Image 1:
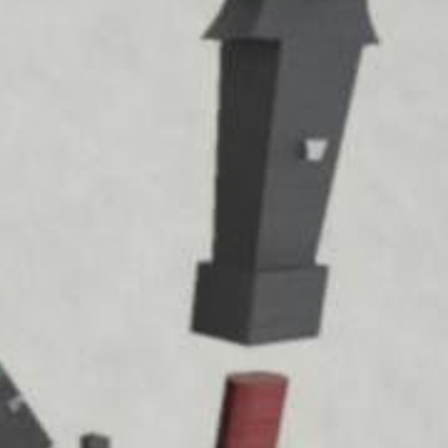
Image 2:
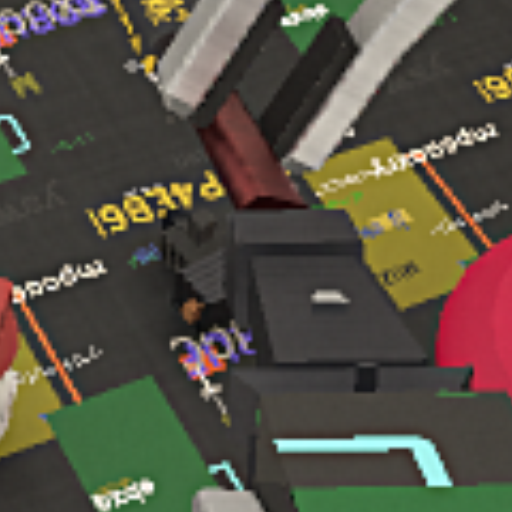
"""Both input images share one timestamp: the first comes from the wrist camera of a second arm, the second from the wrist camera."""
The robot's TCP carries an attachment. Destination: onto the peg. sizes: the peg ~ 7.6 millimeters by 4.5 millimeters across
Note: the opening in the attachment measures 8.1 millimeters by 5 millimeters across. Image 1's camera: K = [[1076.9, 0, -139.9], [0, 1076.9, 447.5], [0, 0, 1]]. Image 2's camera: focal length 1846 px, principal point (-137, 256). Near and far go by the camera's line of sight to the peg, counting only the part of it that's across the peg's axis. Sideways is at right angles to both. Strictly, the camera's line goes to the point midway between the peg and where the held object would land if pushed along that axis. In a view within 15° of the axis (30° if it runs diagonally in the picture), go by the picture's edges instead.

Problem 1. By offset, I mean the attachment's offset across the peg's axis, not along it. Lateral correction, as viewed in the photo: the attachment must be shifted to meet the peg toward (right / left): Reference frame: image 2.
Right

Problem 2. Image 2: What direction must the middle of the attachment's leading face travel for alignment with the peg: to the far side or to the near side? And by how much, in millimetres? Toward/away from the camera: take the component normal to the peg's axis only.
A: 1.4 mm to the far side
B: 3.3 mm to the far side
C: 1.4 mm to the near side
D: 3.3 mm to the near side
C

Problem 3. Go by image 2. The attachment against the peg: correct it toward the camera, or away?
toward the camera

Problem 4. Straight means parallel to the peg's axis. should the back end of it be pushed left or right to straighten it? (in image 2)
right

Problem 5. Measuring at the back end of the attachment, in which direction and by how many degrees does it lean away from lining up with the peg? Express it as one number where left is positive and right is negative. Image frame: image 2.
+2°

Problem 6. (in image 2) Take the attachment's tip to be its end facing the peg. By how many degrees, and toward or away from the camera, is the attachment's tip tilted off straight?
2 degrees, toward the camera.

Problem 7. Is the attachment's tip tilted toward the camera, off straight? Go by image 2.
Yes.

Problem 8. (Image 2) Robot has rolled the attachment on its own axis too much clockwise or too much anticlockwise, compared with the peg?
anticlockwise

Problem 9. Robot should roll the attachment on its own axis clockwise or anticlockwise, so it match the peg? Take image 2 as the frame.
clockwise

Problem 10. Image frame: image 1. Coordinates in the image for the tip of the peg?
(257, 377)

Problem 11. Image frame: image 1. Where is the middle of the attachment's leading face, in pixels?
(253, 335)

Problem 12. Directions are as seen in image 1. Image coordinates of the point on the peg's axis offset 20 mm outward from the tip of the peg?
(287, 203)

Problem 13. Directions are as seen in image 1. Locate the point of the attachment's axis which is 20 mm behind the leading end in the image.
(276, 157)

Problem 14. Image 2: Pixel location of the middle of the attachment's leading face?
(284, 250)

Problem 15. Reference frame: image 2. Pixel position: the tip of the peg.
(277, 219)

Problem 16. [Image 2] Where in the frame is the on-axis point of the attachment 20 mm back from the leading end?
(322, 339)

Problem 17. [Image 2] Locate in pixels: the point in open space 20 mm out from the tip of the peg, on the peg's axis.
(318, 292)

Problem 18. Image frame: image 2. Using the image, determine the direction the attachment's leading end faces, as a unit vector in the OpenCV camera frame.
[0.03, -0.41, 0.91]

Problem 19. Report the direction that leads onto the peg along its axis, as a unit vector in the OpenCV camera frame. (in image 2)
[0.02, -0.36, 0.93]

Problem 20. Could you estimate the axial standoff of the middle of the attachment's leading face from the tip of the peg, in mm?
4.6

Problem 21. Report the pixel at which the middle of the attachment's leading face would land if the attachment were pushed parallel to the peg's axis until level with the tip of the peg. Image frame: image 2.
(275, 234)

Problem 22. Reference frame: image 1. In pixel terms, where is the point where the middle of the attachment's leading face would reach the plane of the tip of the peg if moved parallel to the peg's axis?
(247, 373)
